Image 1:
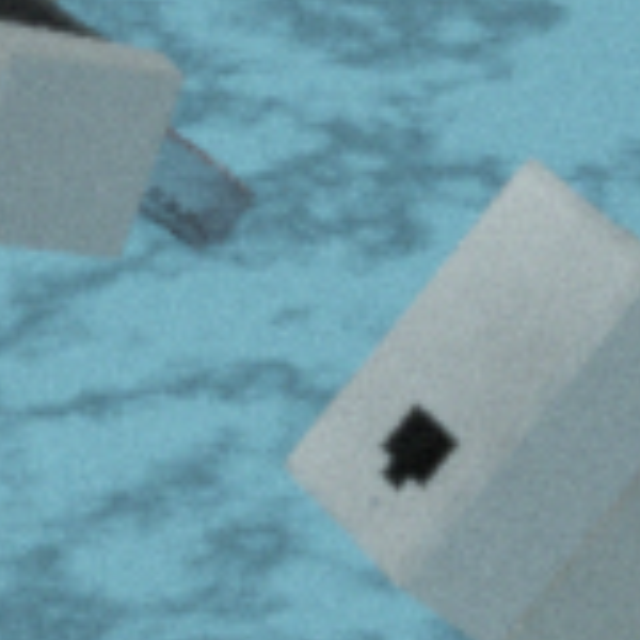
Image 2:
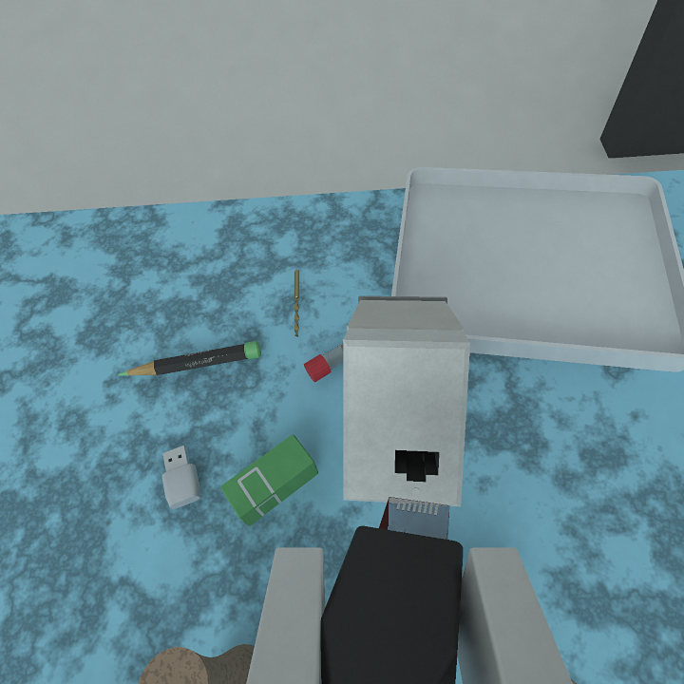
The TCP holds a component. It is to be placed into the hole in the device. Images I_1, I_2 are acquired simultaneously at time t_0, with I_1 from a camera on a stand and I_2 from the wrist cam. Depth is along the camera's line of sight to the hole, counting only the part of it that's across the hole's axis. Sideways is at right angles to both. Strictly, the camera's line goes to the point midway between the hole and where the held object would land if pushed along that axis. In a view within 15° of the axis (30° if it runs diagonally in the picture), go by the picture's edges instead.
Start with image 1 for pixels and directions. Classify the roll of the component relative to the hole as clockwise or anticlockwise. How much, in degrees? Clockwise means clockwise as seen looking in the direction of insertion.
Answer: 0°
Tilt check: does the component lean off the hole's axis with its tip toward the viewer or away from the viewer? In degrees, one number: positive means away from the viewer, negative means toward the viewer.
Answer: -10
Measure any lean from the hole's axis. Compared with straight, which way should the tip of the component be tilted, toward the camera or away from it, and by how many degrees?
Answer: Away from the camera, 10°
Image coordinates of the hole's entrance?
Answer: [419, 445]
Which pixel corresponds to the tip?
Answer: [225, 206]
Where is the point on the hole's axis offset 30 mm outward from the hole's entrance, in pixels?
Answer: [241, 316]
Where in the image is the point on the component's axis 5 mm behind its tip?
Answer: [190, 182]
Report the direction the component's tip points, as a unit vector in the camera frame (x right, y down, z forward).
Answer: [0.70, 0.46, 0.54]
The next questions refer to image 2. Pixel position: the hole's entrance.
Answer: [416, 462]
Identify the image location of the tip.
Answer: [418, 515]
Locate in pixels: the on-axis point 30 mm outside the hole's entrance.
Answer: [422, 526]
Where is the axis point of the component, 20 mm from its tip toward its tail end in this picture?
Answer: [402, 590]
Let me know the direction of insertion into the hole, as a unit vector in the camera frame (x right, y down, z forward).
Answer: [0.11, -0.22, 0.97]
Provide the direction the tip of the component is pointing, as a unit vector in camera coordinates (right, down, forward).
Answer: [0.27, -0.26, 0.93]
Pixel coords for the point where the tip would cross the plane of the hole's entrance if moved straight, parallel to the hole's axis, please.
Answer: [412, 433]
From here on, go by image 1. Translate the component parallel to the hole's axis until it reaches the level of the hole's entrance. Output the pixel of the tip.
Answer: [460, 381]
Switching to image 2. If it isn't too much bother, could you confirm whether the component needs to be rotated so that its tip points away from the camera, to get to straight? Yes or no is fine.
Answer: Yes
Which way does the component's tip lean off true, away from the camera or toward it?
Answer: Toward
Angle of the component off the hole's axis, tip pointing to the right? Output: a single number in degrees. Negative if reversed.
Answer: 10
